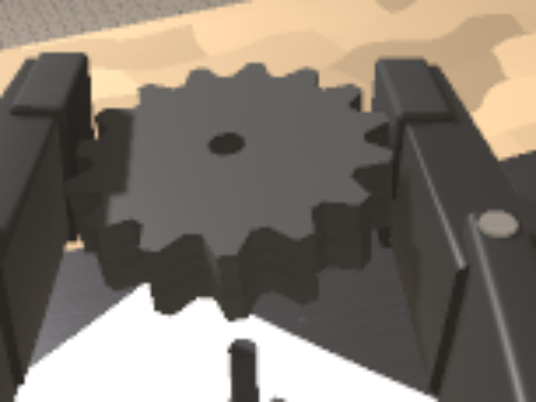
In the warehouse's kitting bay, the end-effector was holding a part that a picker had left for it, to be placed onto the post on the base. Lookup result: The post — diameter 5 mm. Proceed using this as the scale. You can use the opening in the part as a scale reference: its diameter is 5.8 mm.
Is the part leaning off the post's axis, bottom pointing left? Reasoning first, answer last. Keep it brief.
Bottom at (235, 206)
10 mm back along its center line: (228, 156)
If it were straight, that would be at (233, 154)
The difference has a component of 5.0 px left
At about 6.6 px/mm, that's 5.0 / 6.6 = 0.8 mm
Its top leans asin(0.8 / 10) = 5° that way, so its bottom points right
Final answer: no
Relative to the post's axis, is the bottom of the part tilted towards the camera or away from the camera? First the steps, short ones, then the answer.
Bottom at (235, 206)
10 mm back along its center line: (228, 156)
If it were straight, that would be at (233, 154)
The difference has a component of 1.3 px towards the camera
At about 3.59 px/mm, that's 1.3 / 3.59 = 0.4 mm
Its top leans asin(0.4 / 10) = 2° that way, so its bottom points away from the camera
Final answer: away
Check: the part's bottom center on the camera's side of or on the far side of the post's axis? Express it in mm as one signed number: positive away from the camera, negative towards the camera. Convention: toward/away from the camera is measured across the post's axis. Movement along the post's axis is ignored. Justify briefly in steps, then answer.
Bottom at (235, 206), post at (242, 348)
Gap along the axis ≈ 29.1 mm
Pushed straight on, it lands at (242, 332)
Its miss has a component of 15.7 px away from the camera
Scale that way ≈ 3.98 px/mm
Offset = 15.7 / 3.98 = 3.9 mm
Final answer: 3.9
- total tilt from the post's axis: 5°
